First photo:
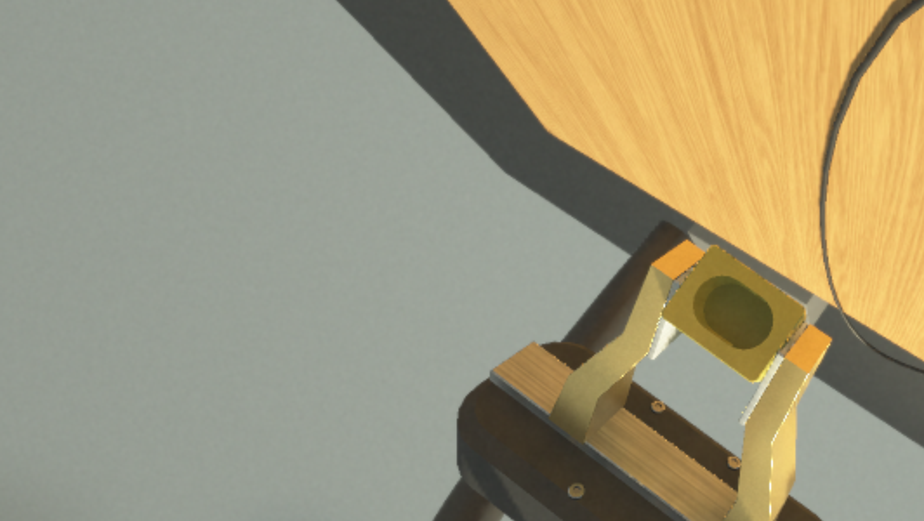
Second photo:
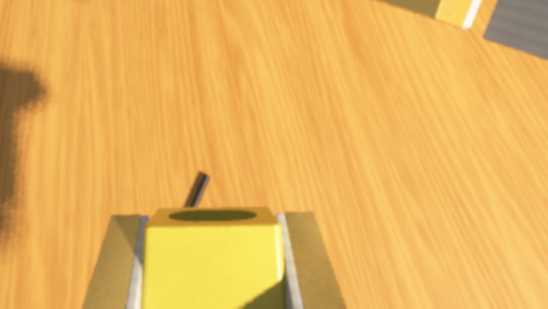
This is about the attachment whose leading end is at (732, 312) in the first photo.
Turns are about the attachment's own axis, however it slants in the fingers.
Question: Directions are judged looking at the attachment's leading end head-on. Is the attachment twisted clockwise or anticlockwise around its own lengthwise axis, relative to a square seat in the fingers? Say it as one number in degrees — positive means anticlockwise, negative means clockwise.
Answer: -1
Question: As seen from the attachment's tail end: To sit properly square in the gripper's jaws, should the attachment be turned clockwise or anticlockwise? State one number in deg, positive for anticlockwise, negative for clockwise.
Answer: -1
